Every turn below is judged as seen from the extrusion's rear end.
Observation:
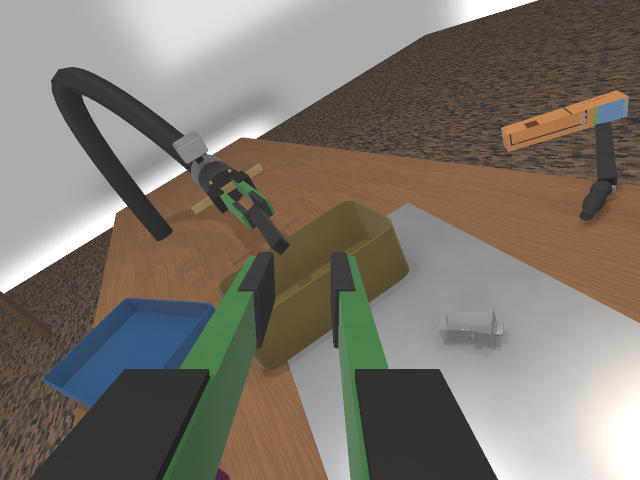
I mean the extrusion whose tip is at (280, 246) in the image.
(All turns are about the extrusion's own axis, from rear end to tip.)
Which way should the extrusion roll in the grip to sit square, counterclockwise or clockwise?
counterclockwise
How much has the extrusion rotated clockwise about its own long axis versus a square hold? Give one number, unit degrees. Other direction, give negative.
19
